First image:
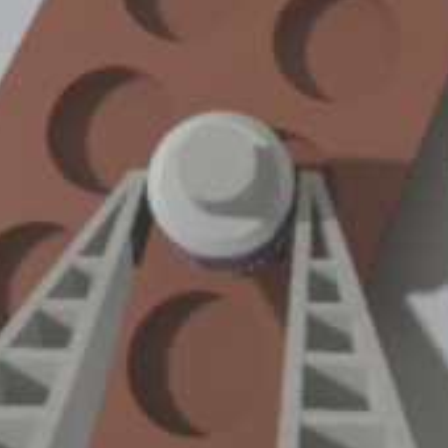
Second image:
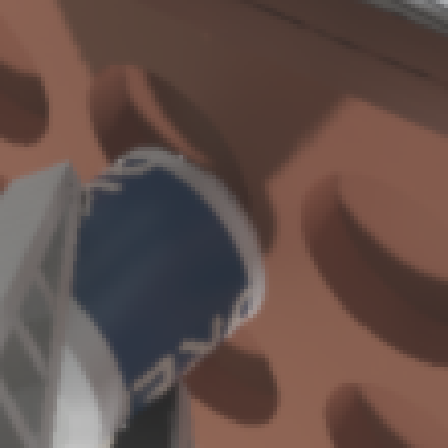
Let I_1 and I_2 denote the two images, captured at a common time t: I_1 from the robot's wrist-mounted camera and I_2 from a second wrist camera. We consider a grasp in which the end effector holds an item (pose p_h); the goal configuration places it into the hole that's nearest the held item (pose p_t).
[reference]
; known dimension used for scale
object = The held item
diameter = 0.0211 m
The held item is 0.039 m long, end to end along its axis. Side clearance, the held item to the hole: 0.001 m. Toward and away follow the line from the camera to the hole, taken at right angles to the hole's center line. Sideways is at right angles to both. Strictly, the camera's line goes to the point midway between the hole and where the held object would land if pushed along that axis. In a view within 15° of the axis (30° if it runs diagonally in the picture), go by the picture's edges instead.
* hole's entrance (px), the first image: (270, 194)
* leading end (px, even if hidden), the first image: (227, 211)
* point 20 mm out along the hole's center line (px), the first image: (262, 168)
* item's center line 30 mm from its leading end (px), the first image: (219, 176)
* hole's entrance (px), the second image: (166, 157)
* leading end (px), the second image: (200, 225)
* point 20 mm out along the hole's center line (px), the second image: (31, 271)
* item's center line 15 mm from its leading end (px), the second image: (98, 305)
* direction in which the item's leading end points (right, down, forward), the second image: [0.66, -0.48, 0.58]
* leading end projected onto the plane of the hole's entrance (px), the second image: (213, 214)
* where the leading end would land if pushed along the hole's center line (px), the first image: (228, 213)
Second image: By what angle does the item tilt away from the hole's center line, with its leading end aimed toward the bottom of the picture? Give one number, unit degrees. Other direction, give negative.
+3
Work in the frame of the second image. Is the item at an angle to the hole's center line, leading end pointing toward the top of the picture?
no
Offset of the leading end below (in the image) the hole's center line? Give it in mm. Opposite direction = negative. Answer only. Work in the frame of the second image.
+8
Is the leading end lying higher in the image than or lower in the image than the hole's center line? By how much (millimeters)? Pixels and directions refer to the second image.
lower, 8 mm
